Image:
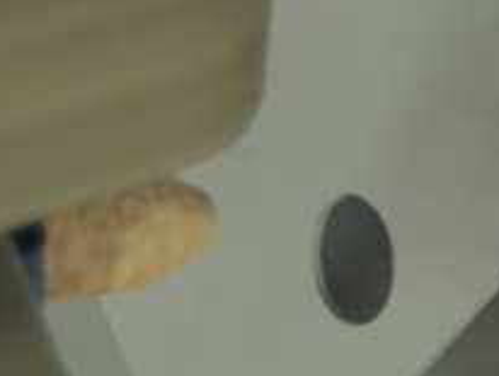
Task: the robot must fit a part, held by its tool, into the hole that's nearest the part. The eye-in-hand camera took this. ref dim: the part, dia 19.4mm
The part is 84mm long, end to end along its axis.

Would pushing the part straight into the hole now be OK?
No. Shift the part 8.9 mm down in the image and 7.1 mm closer to the camera. Then push it straight in.
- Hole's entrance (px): (350, 260)
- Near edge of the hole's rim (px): (393, 257)
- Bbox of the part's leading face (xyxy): [186, 188, 216, 250]
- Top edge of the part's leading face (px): (198, 188)
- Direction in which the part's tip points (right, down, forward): [0.93, -0.13, 0.35]
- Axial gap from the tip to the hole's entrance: 21.3 mm
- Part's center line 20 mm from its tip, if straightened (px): (81, 232)
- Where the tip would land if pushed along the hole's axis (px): (317, 207)
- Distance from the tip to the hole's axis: 11.4 mm
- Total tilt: 0°
